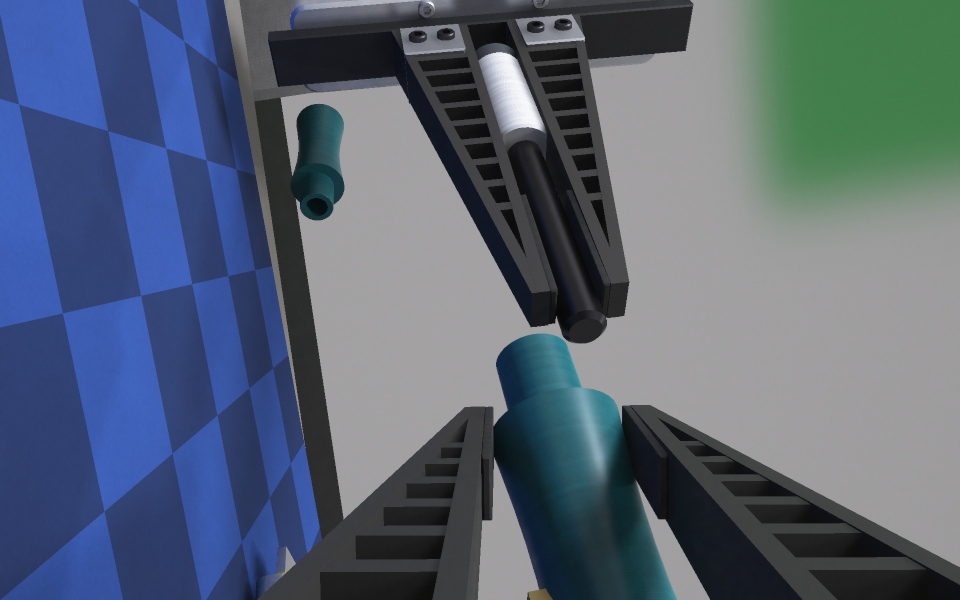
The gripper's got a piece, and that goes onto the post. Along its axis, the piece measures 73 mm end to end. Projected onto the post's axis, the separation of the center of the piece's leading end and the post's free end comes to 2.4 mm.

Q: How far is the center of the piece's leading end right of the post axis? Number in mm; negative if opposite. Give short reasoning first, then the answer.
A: Leading end at (531, 357), post at (585, 331)
Gap along the axis ≈ 2.4 mm
Pushed straight on, it lands at (529, 348)
Its miss has a component of 58.8 px left
Scale that way ≈ 5.3 px/mm
Offset = 58.8 / 5.3 = 11.1 mm
So: -11.1
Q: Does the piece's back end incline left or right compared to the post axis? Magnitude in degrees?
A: Right, 2°
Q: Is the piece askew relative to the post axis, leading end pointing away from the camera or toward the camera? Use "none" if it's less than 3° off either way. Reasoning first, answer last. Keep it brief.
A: If it were straight, the piece would be seen about 48° from end-on
It's seen about 52° from end-on
Its back end leans 52 - 48 = 4° away from the camera, so its leading end points toward the camera
So: Toward
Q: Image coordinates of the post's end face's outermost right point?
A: (602, 326)
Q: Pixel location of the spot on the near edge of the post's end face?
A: (582, 319)
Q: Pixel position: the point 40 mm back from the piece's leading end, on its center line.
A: (594, 556)
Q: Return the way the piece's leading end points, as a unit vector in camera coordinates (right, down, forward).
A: [-0.19, -0.71, 0.68]
